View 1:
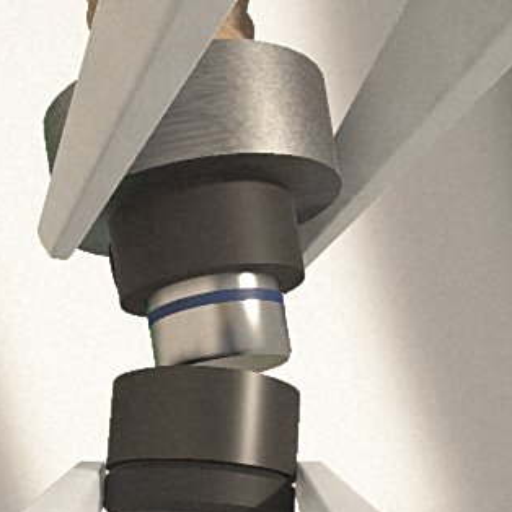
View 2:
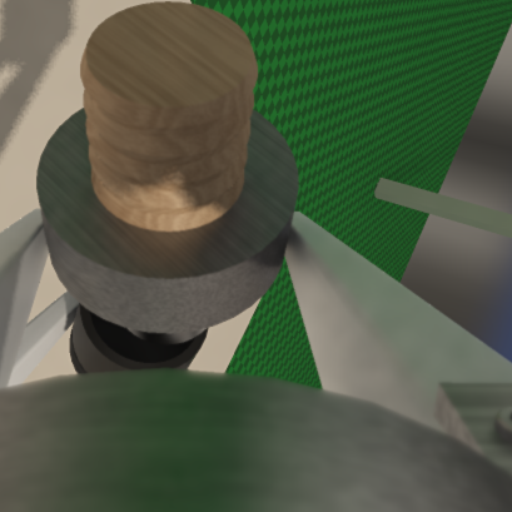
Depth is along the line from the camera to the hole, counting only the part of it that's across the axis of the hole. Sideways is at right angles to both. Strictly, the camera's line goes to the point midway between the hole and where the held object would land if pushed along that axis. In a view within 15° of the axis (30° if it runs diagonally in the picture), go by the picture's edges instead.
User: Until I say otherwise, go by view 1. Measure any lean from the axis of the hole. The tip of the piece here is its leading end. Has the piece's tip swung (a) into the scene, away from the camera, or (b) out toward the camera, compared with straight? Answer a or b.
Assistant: a
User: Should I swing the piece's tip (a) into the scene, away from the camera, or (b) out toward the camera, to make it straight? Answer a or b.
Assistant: b
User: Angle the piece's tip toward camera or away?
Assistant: toward
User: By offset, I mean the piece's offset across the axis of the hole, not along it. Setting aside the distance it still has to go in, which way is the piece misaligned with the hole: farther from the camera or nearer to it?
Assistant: Farther
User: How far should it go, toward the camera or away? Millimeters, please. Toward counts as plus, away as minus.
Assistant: +3 mm
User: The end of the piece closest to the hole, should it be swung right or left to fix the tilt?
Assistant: It should be swung left.
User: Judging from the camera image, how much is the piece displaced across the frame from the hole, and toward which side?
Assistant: 3 mm toward the right
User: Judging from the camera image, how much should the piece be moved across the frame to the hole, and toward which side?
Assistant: 3 mm toward the left
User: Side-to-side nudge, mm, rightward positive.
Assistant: -3 mm
